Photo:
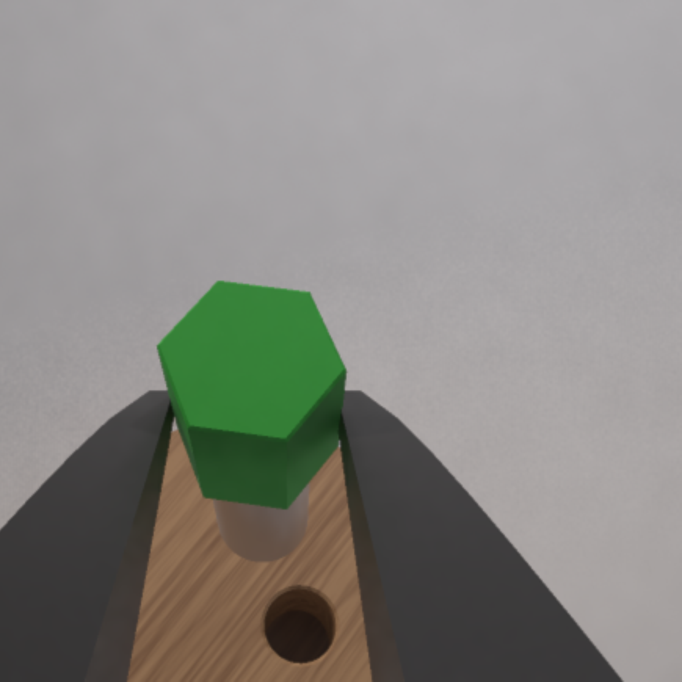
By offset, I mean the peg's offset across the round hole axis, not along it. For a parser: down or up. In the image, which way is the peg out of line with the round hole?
up
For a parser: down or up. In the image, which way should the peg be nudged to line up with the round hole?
down
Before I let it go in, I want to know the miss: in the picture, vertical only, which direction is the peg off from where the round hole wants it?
Up
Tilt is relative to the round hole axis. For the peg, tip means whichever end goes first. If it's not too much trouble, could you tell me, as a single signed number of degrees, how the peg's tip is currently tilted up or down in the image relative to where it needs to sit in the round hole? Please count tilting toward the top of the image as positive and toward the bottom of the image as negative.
-3°
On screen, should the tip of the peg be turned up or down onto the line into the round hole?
up
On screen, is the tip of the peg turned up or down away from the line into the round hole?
down
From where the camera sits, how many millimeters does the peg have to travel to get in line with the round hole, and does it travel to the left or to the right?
10.8 mm, to the right
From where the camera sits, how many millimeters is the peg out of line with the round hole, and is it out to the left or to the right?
10.8 mm, to the left
